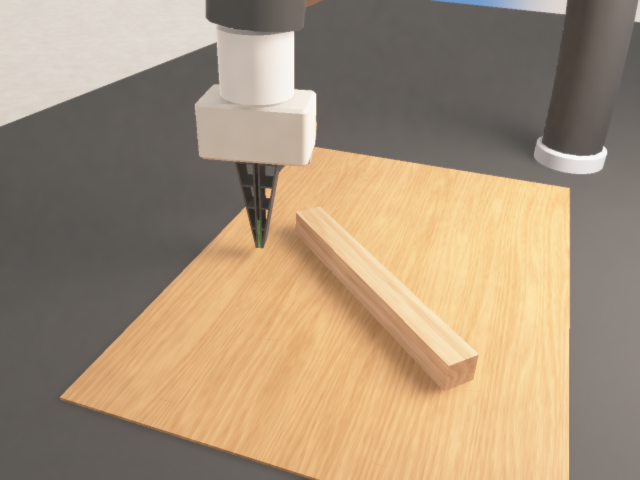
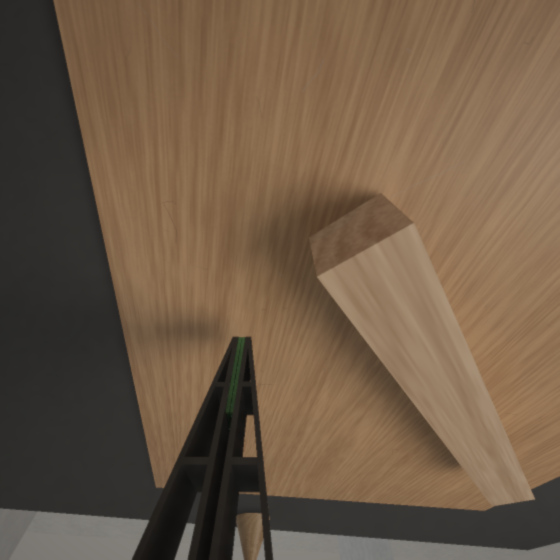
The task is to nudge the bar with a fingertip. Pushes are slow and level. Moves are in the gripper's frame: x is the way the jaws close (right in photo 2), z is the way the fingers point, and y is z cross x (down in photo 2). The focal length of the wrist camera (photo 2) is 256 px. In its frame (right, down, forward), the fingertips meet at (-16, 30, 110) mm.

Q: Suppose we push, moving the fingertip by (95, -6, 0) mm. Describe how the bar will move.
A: It slides, and turns clockwise by about 20° (seen from above).

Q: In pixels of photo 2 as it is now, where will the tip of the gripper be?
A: (471, 339)

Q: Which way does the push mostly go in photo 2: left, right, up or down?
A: right
